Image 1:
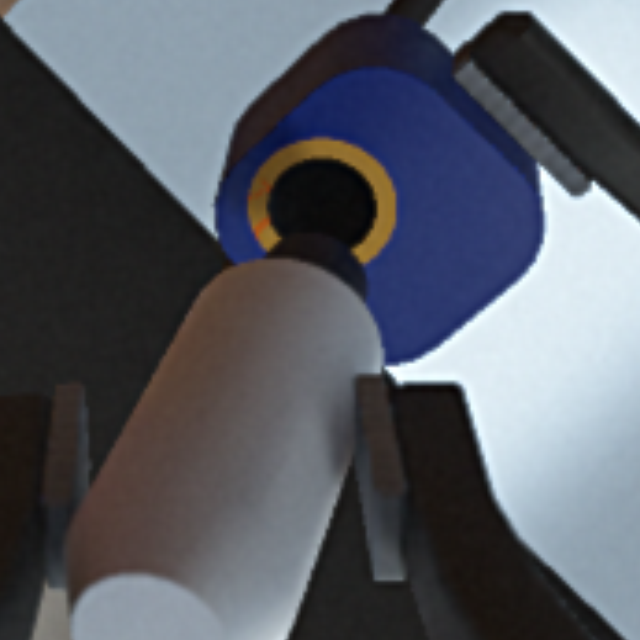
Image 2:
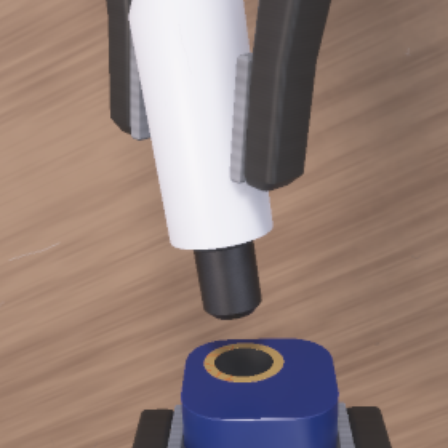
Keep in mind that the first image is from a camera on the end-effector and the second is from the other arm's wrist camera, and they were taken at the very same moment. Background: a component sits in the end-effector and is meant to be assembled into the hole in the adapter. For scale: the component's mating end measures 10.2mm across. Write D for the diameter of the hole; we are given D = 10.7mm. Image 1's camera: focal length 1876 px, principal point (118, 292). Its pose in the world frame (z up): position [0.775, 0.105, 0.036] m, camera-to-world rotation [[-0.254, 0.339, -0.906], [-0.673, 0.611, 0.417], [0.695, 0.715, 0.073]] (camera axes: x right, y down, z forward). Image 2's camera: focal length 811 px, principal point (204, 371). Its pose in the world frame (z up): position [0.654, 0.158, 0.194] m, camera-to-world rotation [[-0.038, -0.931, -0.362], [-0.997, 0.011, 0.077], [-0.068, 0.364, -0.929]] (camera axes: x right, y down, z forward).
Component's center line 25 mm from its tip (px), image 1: (254, 412)
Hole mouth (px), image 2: (243, 362)

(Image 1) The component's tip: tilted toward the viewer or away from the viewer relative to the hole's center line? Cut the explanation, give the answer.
Toward

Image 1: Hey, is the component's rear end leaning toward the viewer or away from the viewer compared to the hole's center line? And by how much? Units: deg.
2° away
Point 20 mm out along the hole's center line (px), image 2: (240, 258)
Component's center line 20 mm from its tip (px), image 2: (215, 197)

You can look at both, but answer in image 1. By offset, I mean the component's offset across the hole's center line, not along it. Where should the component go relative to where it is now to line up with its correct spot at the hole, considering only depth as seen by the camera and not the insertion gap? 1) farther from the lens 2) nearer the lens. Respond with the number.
2
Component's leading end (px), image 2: (233, 312)
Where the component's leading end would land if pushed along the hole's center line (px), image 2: (235, 366)
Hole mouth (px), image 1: (321, 207)

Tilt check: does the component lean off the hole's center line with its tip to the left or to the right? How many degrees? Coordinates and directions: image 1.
8° right

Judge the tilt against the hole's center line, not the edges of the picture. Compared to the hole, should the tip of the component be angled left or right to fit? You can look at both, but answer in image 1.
Left.
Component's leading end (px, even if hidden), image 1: (316, 275)
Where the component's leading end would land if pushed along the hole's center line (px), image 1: (322, 227)

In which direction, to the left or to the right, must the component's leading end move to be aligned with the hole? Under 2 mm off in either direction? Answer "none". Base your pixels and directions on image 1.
none

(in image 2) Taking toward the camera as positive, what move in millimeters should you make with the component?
-1.4 mm
